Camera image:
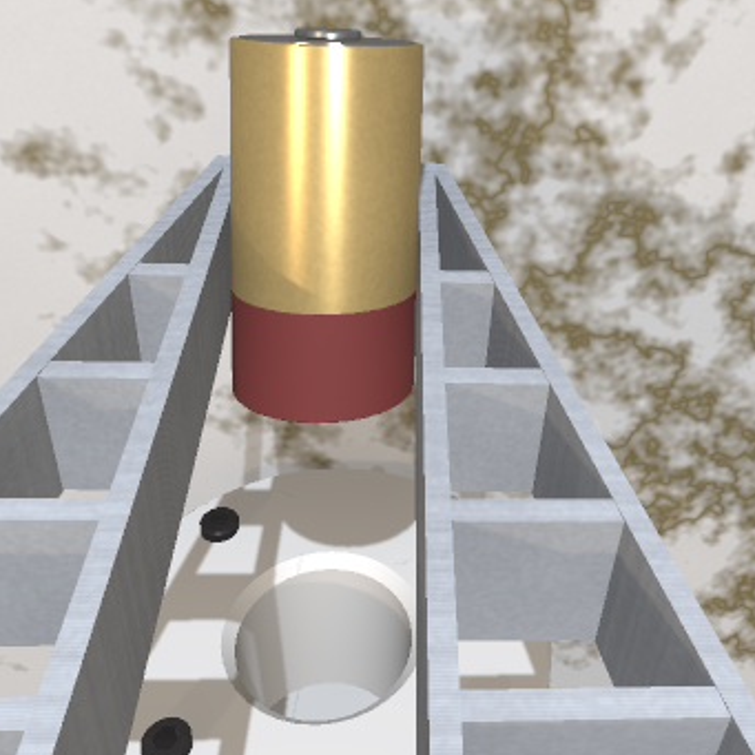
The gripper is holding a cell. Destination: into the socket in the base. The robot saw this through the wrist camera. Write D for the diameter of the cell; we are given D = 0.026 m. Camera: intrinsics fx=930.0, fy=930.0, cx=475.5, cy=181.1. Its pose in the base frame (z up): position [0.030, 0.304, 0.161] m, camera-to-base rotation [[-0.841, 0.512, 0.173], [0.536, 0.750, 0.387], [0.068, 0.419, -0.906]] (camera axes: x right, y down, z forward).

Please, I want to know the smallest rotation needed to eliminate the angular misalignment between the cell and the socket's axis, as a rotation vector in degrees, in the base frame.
[-11, 8, 0]

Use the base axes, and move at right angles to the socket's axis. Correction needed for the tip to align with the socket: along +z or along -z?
+z

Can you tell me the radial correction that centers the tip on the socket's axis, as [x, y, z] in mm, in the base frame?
[-0.3, 0.2, 4.8]

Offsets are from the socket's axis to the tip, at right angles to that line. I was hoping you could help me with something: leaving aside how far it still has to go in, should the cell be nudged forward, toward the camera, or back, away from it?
forward

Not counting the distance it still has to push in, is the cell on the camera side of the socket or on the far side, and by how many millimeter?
On the far side, 5 mm.

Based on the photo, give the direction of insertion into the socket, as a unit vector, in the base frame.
[0.59, 0.81, 0.00]

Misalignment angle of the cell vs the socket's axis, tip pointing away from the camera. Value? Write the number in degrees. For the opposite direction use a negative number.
-14

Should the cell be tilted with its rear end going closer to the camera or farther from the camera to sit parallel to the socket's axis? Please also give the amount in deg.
14 degrees closer
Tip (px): (324, 385)
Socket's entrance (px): (324, 629)
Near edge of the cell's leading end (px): (324, 425)
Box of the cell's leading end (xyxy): [232, 352, 412, 425]
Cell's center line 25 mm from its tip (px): (326, 218)
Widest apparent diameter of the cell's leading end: 180 px
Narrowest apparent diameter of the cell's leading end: 73 px
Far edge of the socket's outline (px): (324, 561)
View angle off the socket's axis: 40 degrees
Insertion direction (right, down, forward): [-0.07, 0.91, 0.41]
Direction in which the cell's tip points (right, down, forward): [-0.04, 0.98, 0.19]
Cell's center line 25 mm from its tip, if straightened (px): (324, 233)
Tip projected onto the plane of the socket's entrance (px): (324, 605)
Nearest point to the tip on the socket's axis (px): (324, 406)
